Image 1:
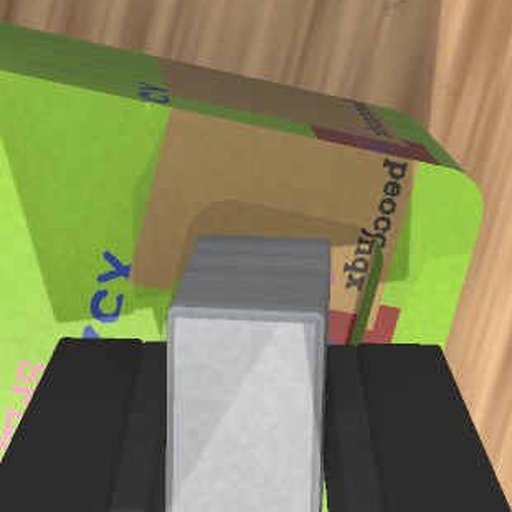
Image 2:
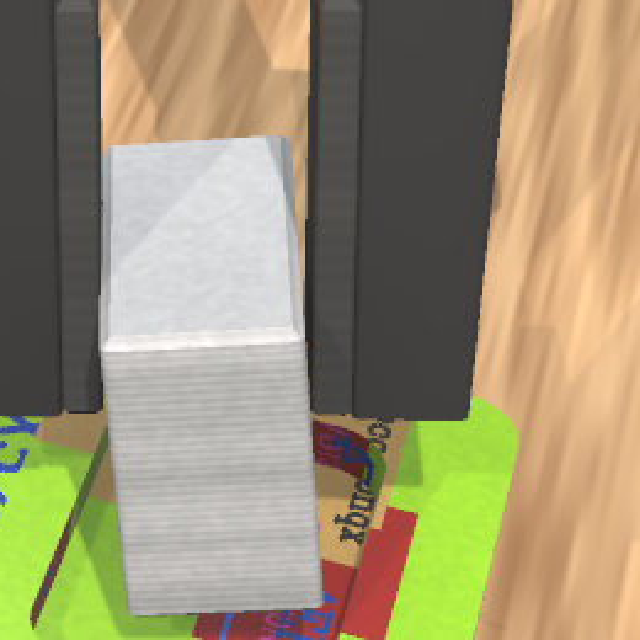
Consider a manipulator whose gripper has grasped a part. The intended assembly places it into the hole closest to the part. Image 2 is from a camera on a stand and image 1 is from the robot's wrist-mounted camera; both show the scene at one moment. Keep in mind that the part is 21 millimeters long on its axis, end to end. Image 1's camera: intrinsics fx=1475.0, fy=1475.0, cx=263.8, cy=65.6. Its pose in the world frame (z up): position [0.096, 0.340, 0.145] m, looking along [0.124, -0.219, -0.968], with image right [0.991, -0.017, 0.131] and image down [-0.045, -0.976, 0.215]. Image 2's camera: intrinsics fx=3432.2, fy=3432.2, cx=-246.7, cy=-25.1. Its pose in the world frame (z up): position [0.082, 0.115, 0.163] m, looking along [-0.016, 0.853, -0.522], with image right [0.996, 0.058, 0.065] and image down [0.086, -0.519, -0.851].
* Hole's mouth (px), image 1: [256, 361]
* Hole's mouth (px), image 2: [214, 538]
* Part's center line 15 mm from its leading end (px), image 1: [248, 424]
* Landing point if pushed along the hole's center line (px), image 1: [259, 348]
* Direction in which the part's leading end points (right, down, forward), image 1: [0.07, -0.17, 0.98]
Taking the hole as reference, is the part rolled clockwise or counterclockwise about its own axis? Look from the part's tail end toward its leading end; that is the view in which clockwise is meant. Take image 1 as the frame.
Counterclockwise
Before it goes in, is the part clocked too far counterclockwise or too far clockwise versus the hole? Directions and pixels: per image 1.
counterclockwise
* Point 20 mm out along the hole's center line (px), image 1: [288, 466]
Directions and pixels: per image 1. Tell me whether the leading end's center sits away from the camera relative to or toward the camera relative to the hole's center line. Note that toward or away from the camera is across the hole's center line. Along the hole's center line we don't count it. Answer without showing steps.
Toward
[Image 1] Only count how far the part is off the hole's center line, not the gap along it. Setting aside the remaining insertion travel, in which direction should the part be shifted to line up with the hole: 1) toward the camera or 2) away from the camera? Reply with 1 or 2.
2
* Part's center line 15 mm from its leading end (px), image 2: [205, 310]
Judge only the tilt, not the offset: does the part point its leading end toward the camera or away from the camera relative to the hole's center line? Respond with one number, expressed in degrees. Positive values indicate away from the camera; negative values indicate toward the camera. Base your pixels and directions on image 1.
6
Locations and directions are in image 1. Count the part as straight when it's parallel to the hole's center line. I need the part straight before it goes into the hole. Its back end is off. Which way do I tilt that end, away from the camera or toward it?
Away from the camera.
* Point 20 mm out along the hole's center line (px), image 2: [258, 286]
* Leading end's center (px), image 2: [222, 506]
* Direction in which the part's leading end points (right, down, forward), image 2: [0.13, 0.88, 0.46]
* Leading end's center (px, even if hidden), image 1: [262, 356]
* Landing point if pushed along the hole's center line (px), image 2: [218, 526]
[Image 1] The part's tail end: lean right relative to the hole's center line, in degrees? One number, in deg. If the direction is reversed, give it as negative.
-10
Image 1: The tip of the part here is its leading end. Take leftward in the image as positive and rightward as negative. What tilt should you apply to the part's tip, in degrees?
10°
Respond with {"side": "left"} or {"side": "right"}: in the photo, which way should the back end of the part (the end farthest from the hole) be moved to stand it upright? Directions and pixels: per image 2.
{"side": "right"}
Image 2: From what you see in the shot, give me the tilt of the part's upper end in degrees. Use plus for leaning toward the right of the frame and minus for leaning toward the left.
-12°
